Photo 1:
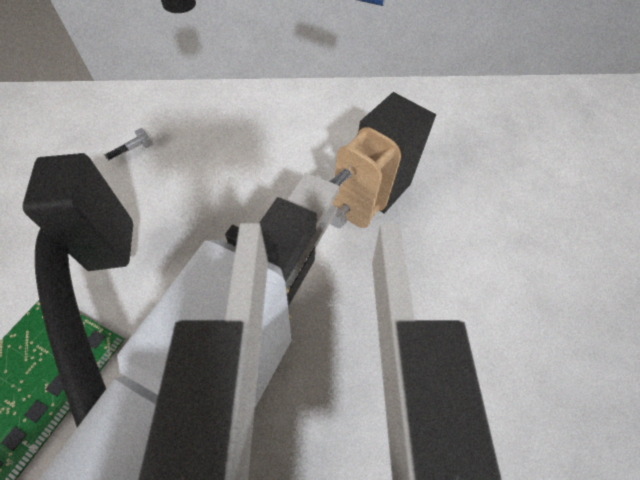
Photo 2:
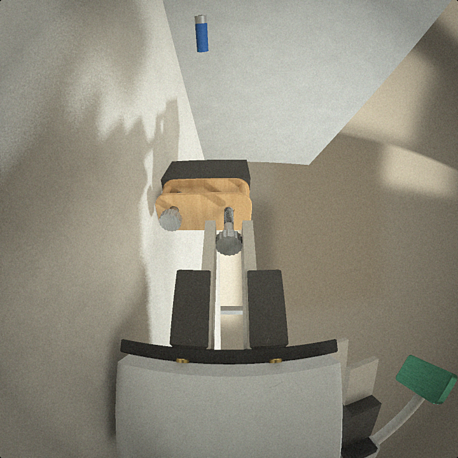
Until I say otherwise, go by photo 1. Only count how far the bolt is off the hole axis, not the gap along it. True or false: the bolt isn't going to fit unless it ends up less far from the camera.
True
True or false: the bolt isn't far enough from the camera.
False
